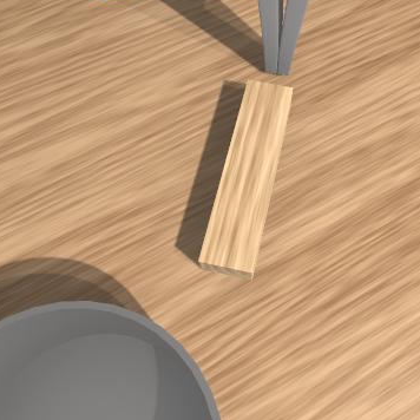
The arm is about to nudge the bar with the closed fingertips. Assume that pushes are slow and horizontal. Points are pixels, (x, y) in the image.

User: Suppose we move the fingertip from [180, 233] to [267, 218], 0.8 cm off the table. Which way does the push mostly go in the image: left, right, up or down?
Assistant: right

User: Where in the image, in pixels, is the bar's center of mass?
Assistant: [249, 174]

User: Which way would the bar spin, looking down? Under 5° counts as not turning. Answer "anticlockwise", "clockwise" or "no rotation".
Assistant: anticlockwise
